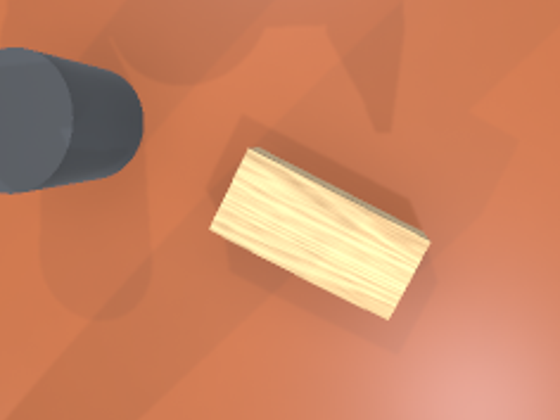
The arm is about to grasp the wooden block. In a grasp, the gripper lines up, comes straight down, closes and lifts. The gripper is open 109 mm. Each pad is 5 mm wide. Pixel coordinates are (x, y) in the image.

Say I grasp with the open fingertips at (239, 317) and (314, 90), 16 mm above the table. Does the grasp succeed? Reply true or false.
true
